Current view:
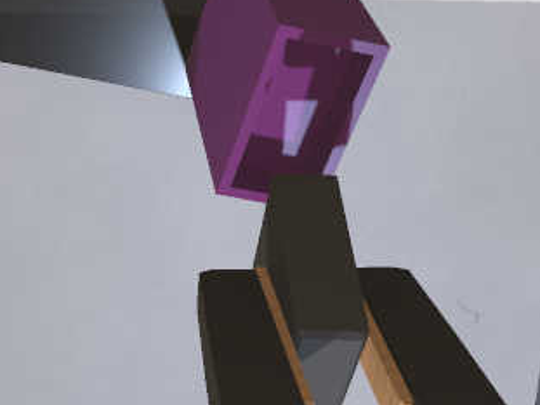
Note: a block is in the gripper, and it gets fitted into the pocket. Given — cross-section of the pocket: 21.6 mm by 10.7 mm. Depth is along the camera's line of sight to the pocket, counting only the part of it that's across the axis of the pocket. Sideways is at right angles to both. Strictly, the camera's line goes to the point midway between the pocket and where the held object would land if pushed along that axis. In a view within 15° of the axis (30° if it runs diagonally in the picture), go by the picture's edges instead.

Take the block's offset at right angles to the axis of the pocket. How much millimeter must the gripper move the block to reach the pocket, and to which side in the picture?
4.9 mm to the right
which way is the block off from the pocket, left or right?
left
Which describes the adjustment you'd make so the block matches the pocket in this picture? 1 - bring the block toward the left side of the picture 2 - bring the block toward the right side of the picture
2
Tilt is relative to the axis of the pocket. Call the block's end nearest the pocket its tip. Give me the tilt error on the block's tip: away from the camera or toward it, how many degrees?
Toward the camera, 11.9°
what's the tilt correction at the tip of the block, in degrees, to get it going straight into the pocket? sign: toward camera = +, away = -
-11.9°
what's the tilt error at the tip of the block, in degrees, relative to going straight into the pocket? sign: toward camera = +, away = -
+11.9°
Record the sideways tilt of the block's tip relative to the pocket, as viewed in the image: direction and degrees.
Right, 8.1°
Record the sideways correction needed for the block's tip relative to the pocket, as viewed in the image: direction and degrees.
Left, 8.1°
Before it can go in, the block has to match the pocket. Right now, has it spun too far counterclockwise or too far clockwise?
counterclockwise
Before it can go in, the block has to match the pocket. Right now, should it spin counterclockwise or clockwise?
clockwise
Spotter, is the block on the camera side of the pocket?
No
